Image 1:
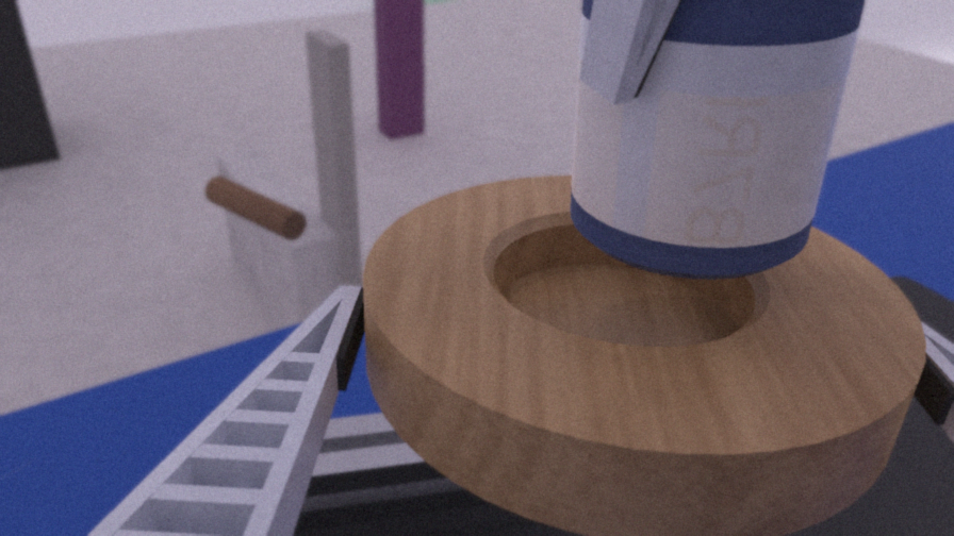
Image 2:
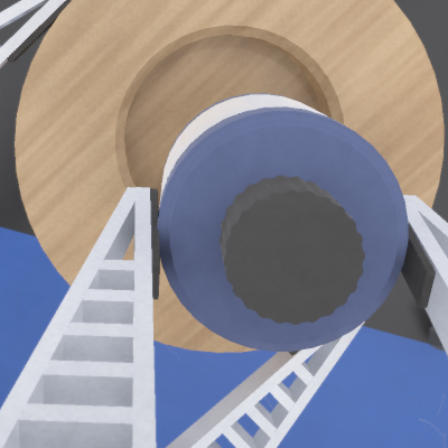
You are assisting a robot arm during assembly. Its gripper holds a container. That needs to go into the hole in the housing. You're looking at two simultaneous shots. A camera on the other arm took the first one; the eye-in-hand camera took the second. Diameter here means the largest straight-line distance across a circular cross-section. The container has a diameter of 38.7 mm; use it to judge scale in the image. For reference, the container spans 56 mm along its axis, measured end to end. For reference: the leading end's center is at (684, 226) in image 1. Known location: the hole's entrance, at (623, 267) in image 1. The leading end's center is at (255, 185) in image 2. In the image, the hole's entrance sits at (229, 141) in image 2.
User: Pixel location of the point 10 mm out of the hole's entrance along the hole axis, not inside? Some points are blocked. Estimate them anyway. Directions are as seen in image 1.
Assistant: (630, 216)
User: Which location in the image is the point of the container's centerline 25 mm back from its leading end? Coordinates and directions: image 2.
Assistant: (269, 211)
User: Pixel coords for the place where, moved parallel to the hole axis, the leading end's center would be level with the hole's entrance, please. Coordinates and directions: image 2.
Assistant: (248, 177)
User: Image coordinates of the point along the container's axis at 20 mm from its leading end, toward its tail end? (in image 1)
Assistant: (700, 112)
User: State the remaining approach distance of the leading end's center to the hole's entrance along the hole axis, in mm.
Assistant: 9.6 mm
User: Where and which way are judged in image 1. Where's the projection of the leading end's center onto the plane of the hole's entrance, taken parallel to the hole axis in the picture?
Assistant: (675, 276)
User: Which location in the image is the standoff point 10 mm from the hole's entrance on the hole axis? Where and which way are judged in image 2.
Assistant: (235, 147)
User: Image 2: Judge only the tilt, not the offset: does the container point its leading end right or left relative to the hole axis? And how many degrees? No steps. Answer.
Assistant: 3° right
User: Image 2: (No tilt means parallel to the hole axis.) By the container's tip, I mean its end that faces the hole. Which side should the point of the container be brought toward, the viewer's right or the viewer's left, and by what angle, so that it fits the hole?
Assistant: The viewer's left, 3°
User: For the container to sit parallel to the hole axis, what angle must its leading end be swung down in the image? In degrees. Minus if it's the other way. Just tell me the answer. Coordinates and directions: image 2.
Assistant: 0
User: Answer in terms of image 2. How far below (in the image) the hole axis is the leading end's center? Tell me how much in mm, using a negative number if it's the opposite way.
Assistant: 7.9
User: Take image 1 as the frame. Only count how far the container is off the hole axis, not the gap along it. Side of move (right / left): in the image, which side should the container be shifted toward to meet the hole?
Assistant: Left
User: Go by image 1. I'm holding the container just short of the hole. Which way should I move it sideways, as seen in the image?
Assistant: Left.
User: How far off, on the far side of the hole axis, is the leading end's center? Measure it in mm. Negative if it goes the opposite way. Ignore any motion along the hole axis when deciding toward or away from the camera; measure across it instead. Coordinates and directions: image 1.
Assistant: -0.2
